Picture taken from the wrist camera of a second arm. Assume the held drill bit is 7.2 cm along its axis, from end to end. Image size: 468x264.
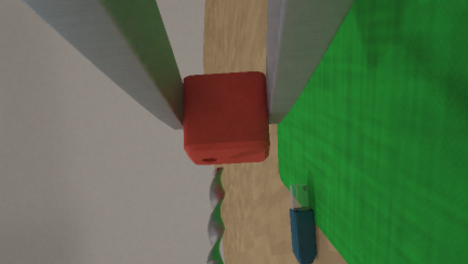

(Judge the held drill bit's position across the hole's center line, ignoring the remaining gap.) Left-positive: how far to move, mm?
2.7 mm

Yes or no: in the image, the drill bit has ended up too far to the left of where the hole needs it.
No

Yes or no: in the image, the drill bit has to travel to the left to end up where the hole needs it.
Yes

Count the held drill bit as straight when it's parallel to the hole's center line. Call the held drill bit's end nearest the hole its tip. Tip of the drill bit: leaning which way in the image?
Right

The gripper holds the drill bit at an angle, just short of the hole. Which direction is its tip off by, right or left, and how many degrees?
Right, 3 degrees

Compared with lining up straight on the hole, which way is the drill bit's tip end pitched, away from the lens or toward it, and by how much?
Away from the lens, 27°

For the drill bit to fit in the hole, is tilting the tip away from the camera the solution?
No

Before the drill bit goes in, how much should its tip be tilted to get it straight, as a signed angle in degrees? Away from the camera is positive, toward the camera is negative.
-27°
